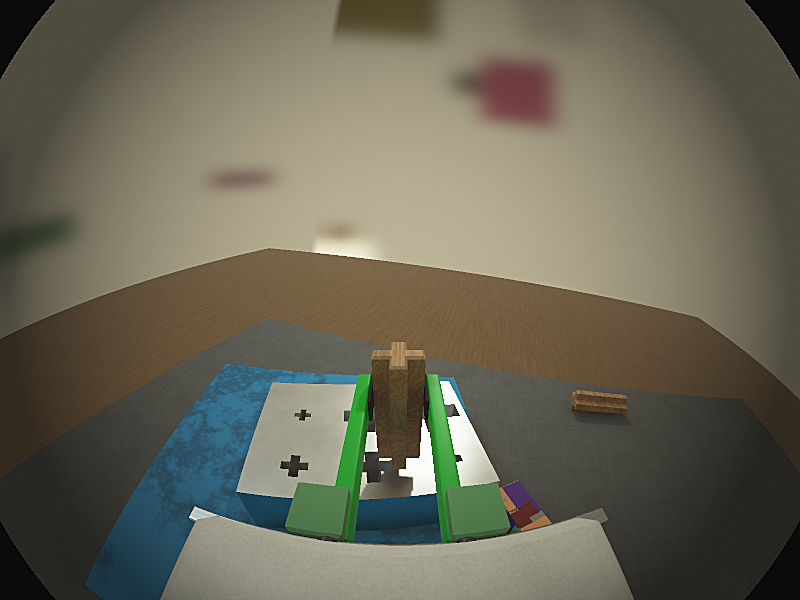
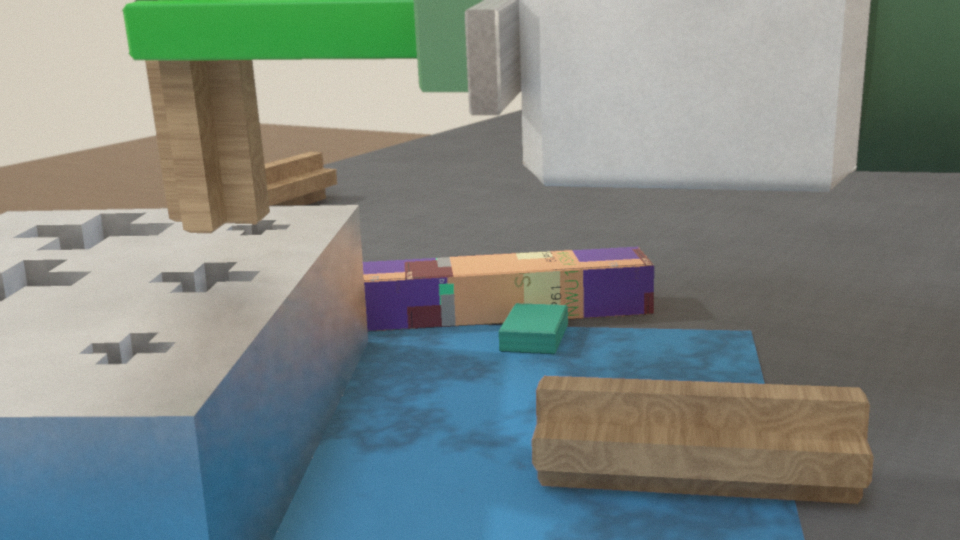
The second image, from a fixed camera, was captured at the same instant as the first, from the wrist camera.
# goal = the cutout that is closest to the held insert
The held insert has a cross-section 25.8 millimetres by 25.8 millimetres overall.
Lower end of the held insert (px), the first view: (398, 454)
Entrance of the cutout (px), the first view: (372, 466)
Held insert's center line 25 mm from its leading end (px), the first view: (398, 428)
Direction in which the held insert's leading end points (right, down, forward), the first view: [0.00, 0.94, 0.33]
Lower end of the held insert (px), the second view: (220, 219)
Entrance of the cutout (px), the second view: (205, 276)
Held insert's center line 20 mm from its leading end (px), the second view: (210, 147)
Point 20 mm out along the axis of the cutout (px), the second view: (196, 201)
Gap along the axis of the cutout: 11.2 mm
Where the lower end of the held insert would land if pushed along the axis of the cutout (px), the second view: (224, 259)
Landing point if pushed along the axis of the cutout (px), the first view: (397, 465)
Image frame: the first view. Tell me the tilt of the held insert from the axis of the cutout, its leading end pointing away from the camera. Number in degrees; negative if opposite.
+1
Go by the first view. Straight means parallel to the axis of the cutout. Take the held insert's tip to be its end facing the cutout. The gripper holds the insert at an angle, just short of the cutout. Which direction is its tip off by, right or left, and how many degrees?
Right, 4 degrees
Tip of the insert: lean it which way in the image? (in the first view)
Left
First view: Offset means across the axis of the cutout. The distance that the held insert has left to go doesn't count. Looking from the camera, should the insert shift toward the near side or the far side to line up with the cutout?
Near side
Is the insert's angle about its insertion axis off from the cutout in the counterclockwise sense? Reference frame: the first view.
No.
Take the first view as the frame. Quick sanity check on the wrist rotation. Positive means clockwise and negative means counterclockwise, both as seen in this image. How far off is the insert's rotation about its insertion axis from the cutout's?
9°
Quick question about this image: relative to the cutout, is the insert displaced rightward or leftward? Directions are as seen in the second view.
It's displaced rightward.
